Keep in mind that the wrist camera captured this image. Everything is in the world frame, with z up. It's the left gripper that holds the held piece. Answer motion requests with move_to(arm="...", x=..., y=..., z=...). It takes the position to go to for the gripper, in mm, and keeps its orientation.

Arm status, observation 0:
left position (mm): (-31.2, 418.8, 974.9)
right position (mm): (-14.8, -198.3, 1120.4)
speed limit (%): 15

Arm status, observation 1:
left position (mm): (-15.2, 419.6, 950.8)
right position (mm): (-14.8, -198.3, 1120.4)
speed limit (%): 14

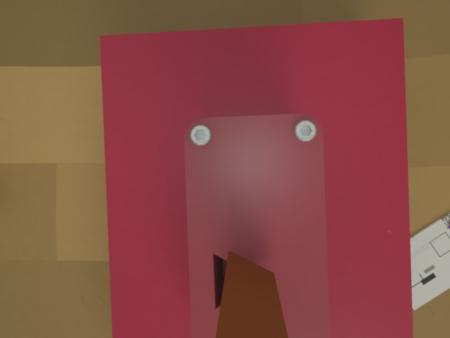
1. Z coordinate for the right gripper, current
1120.4

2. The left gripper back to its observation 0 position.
move_to(arm="left", x=-31.2, y=418.8, z=974.9)
